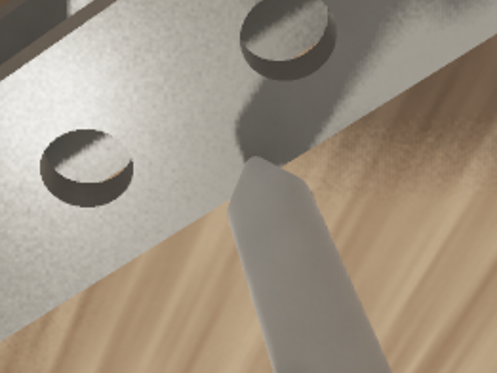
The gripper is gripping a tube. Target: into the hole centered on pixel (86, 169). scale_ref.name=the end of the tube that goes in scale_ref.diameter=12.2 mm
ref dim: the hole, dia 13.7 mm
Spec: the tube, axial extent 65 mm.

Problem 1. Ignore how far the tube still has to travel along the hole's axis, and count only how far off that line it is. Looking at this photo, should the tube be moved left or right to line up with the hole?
It should be moved left.

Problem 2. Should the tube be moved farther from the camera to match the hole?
No

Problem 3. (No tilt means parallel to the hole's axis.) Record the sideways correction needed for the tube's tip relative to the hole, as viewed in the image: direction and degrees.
Right, 5.0°

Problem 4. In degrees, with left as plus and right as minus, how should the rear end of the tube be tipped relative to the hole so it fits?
+5.0°

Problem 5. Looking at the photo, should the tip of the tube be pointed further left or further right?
It should be pointed further right.
